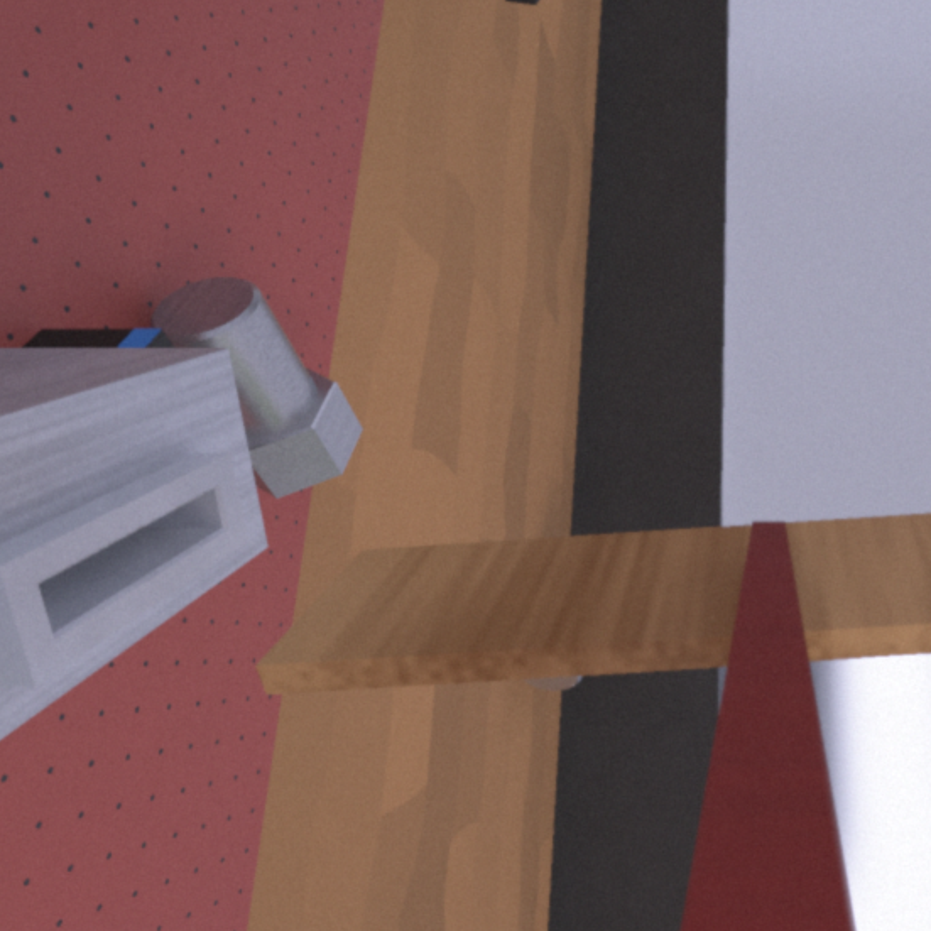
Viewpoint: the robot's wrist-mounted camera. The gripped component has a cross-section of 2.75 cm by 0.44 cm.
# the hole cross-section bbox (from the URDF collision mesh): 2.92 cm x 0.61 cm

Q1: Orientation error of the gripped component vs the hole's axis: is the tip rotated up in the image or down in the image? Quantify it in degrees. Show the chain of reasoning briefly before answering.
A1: Tip at (318, 614)
50 mm back along its center line: (681, 591)
If it were straight, that would be at (683, 614)
The difference has a component of 23.3 px up in the image
At about 7.5 px/mm, that's 23.3 / 7.5 = 3.1 mm
Its back end leans asin(3.1 / 50) = 4° that way, so its tip points down in the image
Final answer: Down, 4 degrees
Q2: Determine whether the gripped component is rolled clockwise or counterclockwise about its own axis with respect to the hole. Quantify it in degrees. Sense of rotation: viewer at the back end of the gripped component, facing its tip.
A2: Counterclockwise, 5 degrees
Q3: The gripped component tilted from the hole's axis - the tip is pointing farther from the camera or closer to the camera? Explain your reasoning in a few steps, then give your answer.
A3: If it were straight, the gripped component would be seen about 61° from end-on
It's seen about 59° from end-on
Its back end leans 61 - 59 = 2° closer to the camera, so its tip points farther from the camera
Final answer: Farther
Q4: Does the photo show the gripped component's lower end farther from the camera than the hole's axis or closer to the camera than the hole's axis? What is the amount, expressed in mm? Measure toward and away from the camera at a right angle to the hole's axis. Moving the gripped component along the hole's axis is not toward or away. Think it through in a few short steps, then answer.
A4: Tip at (318, 614), hole at (147, 551)
Gap along the axis ≈ 17.6 mm
Pushed straight in, it lands at (189, 614)
Its miss has a component of 49.9 px farther from the camera
Scale that way ≈ 5.54 px/mm
Offset = 49.9 / 5.54 = 9.0 mm
Final answer: Farther, 9.0 mm
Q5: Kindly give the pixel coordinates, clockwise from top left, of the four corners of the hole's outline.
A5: (42, 584), (217, 488), (226, 527), (57, 633)
